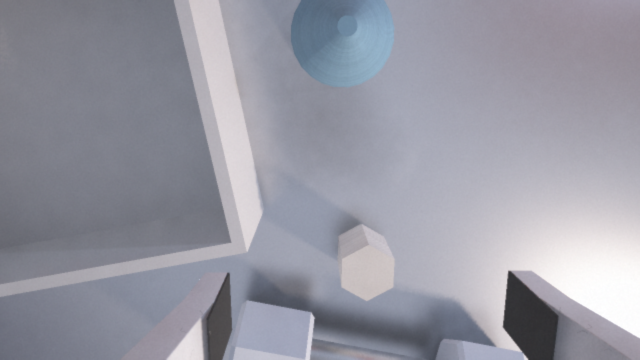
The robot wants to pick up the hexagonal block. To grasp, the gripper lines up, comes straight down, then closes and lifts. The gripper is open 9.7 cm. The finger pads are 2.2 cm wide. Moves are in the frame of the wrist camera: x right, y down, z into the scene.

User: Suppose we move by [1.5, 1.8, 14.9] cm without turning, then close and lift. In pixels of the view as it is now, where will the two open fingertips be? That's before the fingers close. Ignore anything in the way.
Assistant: [296, 268] and [436, 267]

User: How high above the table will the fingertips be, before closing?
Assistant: 1.4 cm

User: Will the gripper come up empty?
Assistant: No.
